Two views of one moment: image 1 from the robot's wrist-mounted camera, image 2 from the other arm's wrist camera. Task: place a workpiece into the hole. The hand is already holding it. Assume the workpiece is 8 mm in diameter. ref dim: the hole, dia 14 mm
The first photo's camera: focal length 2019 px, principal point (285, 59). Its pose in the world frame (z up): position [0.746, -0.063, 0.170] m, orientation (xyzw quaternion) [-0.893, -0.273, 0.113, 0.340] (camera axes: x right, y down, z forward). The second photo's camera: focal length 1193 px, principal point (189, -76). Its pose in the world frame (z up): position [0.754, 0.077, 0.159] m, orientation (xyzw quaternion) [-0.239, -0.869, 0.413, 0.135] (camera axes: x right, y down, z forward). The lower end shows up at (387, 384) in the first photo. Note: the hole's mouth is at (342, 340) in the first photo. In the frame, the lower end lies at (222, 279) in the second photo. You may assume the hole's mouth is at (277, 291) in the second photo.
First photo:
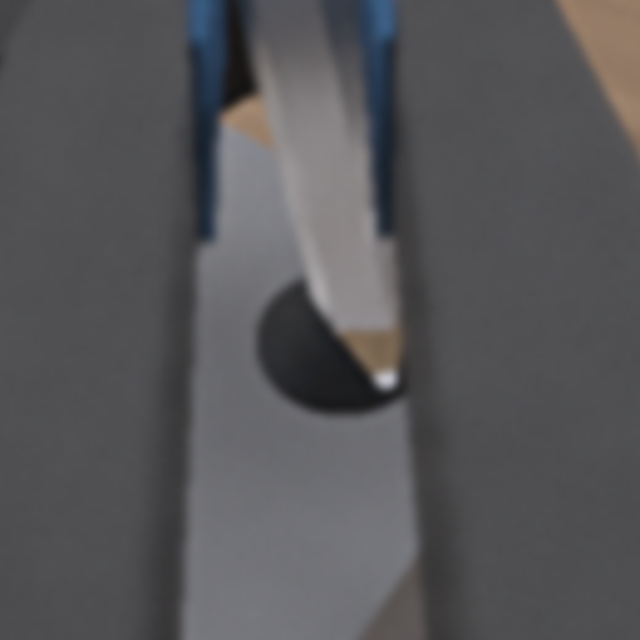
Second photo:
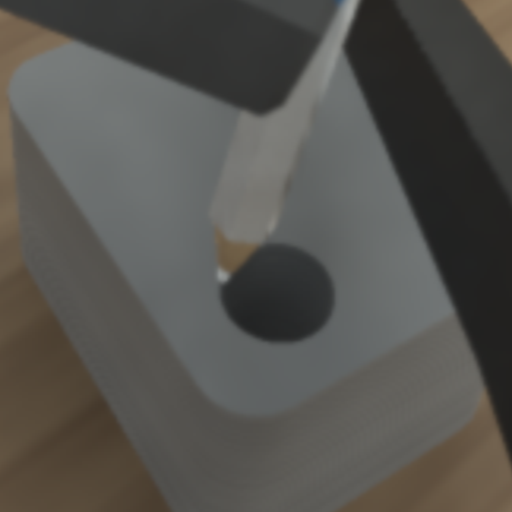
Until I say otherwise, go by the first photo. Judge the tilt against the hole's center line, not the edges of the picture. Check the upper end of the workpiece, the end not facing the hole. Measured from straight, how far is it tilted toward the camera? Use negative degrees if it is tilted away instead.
-6.6°
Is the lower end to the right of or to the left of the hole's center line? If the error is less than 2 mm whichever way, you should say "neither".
right
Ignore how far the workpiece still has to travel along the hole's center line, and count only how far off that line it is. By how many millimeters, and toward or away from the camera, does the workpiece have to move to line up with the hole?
5.8 mm away from the camera.
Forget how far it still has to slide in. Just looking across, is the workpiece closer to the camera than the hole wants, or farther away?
closer
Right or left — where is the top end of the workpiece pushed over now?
It is pushed over to the left.
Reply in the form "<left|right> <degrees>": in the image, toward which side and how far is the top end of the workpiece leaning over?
left 9.7
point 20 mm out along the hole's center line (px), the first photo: (344, 183)
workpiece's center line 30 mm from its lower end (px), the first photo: (321, 95)
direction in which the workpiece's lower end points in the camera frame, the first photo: [0.18, 0.74, 0.65]
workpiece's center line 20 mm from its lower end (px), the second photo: (263, 157)
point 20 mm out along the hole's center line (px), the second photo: (292, 183)
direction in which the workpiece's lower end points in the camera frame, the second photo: [-0.21, 0.82, 0.53]
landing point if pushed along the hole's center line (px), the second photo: (221, 294)
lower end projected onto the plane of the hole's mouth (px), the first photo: (386, 404)
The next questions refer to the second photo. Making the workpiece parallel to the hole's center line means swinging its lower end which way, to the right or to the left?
right
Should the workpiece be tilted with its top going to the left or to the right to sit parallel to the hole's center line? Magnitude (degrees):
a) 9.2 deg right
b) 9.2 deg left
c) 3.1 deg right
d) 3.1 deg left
b
